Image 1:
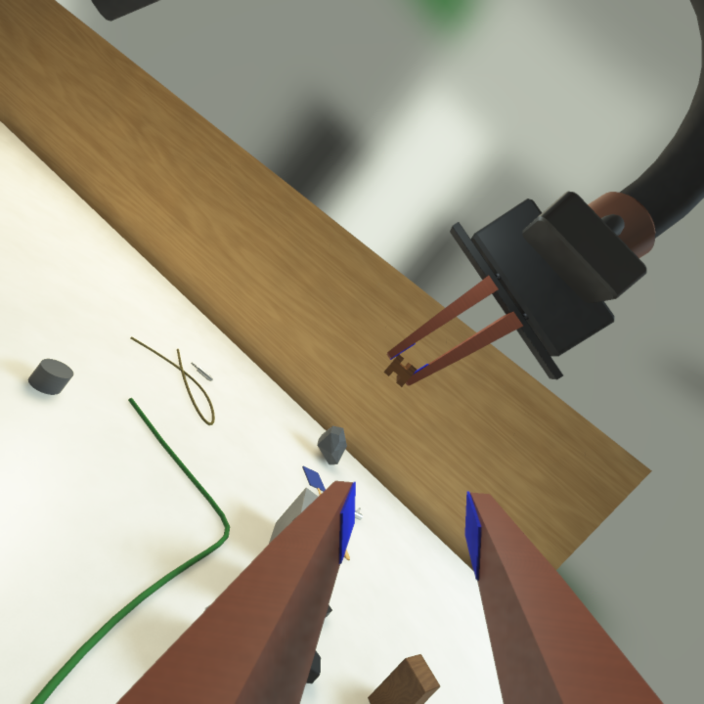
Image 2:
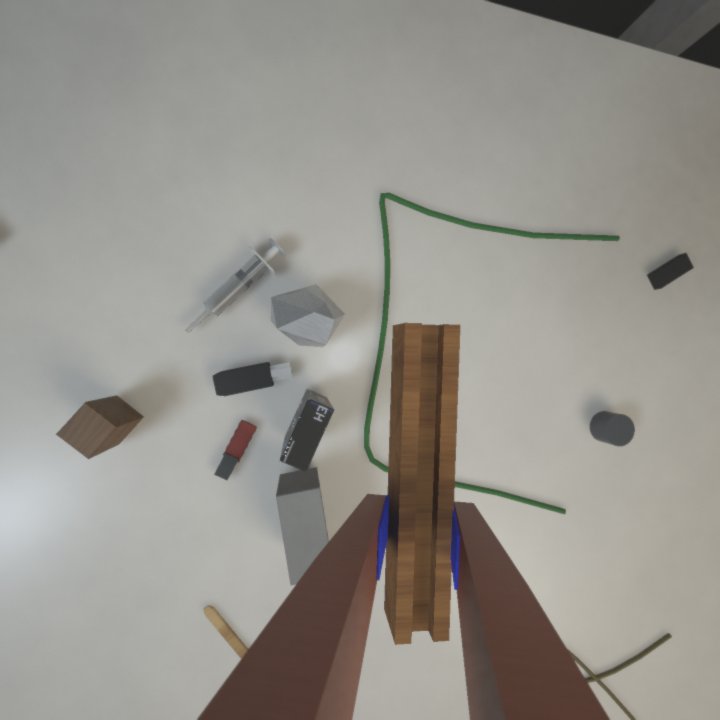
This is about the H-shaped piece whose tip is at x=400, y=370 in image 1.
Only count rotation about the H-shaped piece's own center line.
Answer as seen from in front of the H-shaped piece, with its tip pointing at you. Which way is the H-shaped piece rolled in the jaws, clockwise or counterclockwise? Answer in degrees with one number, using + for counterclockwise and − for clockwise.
+17
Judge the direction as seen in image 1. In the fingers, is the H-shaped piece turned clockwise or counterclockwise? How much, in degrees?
counterclockwise, 17°
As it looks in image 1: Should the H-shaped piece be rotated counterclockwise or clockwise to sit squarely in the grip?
clockwise
